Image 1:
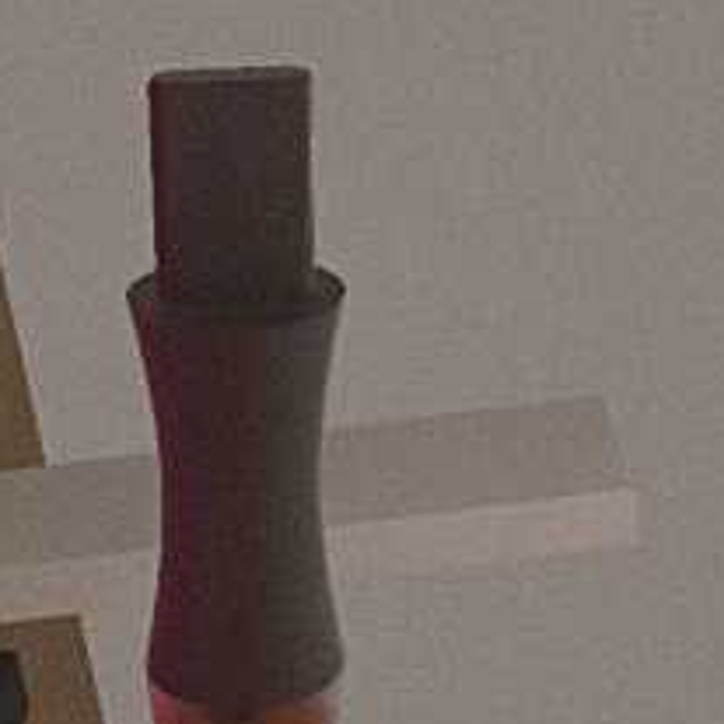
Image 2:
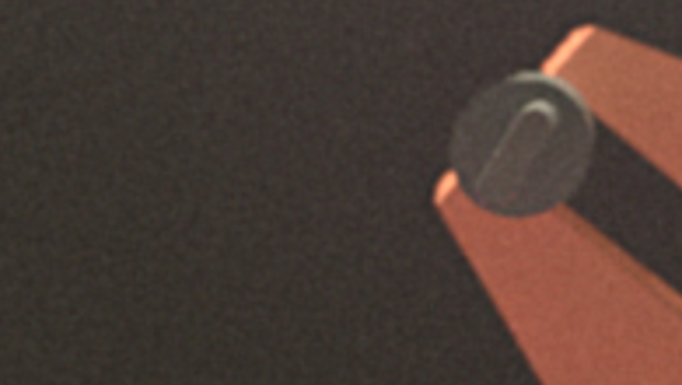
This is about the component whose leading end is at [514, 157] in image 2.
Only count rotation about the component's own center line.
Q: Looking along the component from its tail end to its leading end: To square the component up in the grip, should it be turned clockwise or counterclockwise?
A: Counterclockwise
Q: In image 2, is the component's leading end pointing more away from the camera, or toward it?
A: Toward
